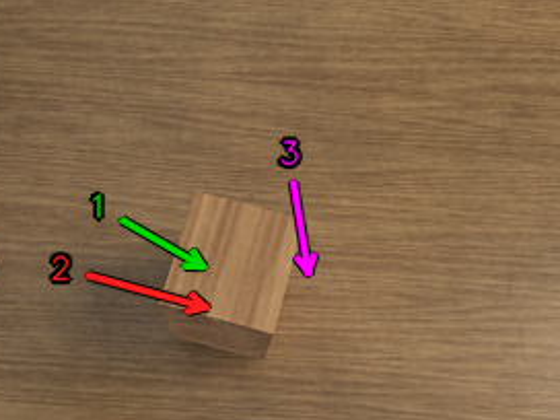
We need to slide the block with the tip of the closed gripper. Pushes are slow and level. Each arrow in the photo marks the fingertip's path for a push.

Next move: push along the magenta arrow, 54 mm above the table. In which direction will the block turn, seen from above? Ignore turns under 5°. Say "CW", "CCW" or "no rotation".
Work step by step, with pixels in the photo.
The push goes from (293, 182) to (308, 272).
In the photo, it goes mostly down.
The center of mass is at (232, 283). Projected to the push's height, it's at (233, 267).
The push's line passes right of the center of mass.
Pushing down, right of the center of mass, turns it clockwise.
Answer: CW
